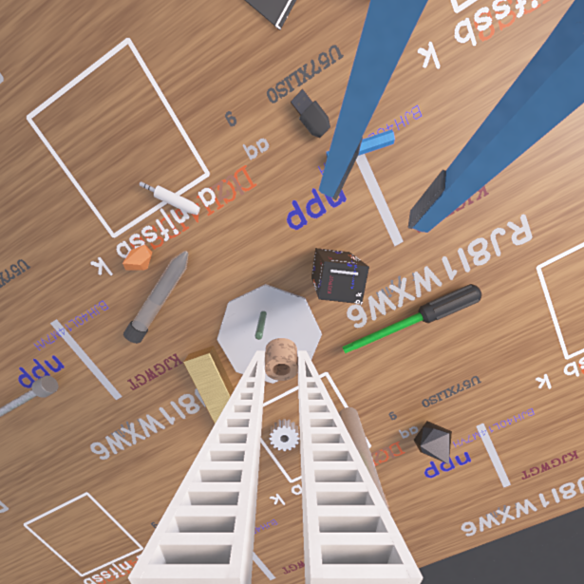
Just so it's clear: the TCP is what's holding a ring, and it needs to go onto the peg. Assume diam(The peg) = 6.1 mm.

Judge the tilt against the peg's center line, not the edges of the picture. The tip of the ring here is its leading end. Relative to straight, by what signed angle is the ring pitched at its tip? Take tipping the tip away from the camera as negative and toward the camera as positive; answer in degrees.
+21°
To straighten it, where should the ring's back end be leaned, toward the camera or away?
It should be leaned toward the camera.
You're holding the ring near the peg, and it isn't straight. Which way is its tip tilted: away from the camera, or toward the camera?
toward
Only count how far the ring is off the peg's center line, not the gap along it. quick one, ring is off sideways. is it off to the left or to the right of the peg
to the right
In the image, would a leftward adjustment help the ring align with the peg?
Yes
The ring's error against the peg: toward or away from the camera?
Toward
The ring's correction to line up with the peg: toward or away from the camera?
Away
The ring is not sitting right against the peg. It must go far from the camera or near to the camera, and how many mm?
Far from the camera, by 22 mm.
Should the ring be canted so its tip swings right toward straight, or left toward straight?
Right
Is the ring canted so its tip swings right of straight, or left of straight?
Left
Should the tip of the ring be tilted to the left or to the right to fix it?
The tip should be tilted to the right.
